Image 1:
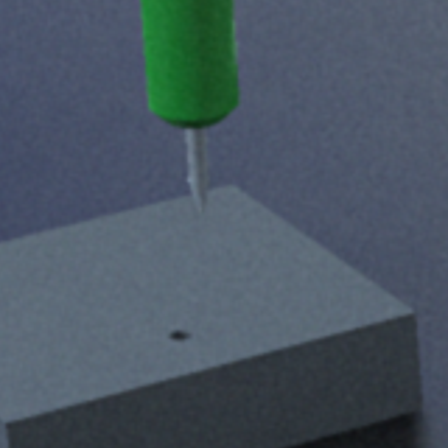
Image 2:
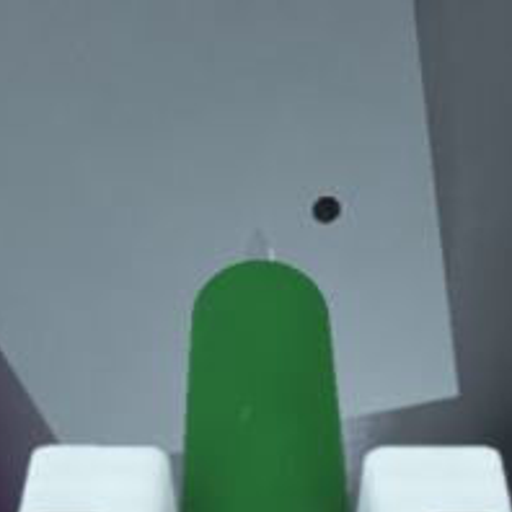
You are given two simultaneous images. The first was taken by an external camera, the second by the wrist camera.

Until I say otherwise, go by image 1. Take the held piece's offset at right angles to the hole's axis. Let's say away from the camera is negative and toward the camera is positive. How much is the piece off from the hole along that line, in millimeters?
-7.6 mm
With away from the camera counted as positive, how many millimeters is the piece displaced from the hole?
7.6 mm
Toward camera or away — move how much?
7.6 mm toward the camera.
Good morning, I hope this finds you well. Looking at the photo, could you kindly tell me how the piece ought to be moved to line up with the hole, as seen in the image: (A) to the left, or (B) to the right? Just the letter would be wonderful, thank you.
A
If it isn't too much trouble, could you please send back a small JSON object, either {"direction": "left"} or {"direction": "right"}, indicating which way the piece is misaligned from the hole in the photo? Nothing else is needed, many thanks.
{"direction": "right"}
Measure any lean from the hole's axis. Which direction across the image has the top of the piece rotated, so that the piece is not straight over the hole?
Right
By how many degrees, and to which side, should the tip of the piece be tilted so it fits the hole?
2° to the right
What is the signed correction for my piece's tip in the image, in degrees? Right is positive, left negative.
2°
